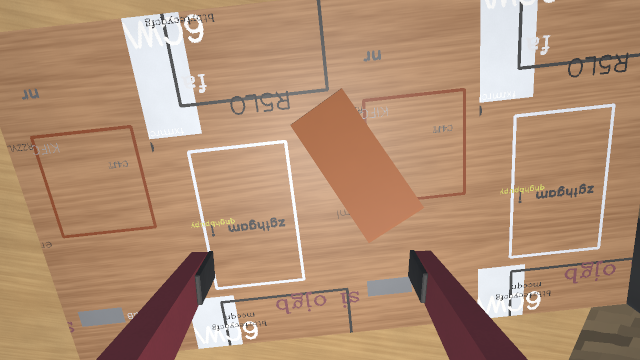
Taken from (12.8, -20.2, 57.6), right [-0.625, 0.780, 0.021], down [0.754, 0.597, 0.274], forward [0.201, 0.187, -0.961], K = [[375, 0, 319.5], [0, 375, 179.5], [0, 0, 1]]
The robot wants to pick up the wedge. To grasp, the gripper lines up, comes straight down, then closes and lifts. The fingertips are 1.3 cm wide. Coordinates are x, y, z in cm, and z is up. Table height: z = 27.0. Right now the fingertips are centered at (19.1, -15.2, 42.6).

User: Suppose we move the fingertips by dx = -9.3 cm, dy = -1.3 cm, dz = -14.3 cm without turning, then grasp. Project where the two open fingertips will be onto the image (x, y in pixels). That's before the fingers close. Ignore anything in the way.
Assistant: (317, 72) and (431, 73)

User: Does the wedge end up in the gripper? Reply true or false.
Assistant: false
